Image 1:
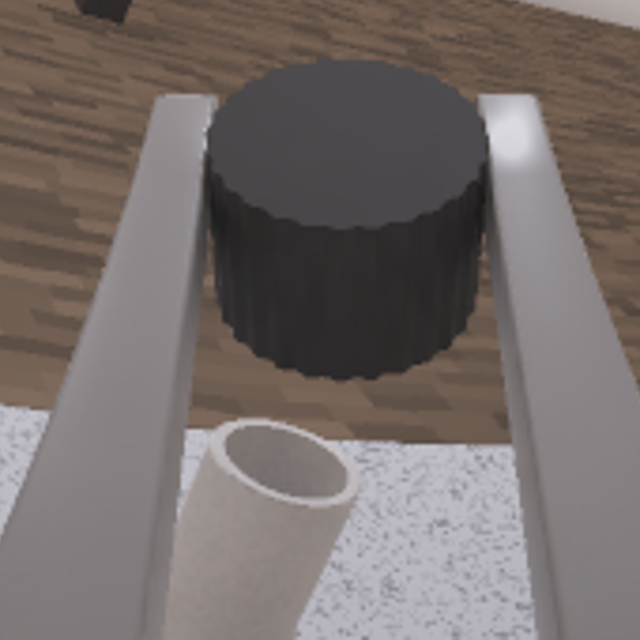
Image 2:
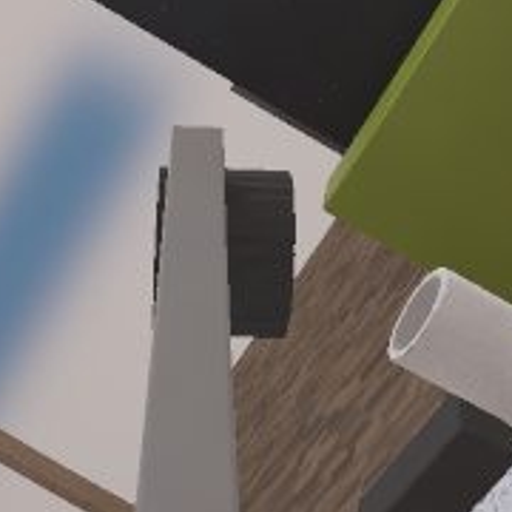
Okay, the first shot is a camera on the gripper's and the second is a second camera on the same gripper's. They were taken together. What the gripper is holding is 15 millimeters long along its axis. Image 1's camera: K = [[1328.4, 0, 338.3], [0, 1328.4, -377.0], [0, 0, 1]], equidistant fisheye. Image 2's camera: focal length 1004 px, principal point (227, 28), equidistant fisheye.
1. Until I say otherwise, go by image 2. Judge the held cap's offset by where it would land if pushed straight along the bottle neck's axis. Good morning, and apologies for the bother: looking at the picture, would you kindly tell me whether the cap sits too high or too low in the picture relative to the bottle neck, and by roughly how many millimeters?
Too low, by 1.5 mm

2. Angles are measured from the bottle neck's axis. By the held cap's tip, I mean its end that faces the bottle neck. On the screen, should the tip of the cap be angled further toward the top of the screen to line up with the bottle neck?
No

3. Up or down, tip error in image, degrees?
Up 28°
